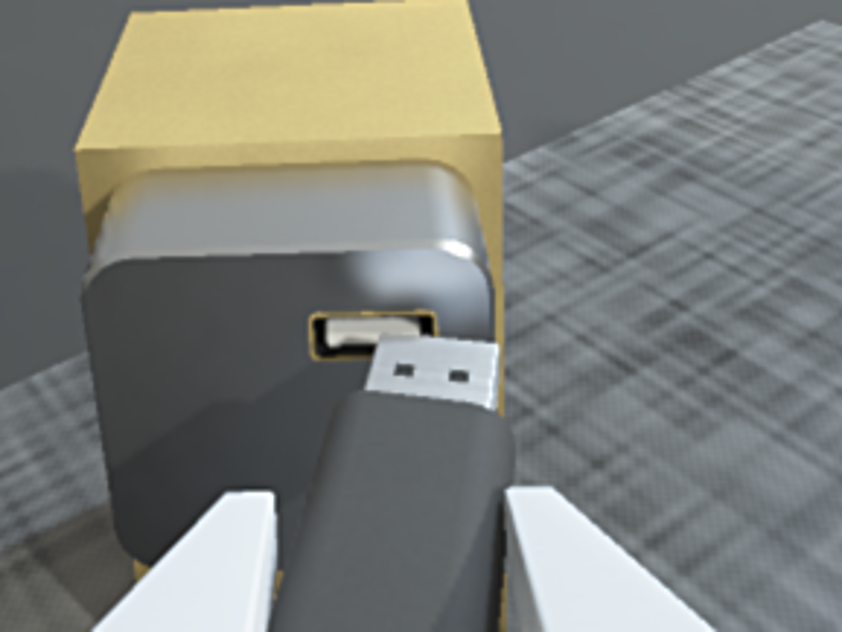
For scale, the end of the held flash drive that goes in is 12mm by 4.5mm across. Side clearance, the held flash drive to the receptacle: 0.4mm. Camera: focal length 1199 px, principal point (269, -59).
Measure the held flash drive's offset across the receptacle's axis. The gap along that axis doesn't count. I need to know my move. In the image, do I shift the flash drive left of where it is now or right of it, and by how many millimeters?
Left of it, 6.6 mm

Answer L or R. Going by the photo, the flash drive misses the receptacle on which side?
R

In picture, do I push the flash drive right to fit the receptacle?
No

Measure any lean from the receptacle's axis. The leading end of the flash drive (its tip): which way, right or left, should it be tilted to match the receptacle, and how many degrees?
Left, 11.8°

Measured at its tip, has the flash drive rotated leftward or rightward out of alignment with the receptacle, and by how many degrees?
Rightward, 11.8°

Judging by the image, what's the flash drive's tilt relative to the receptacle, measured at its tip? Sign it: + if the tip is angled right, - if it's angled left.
11.8°
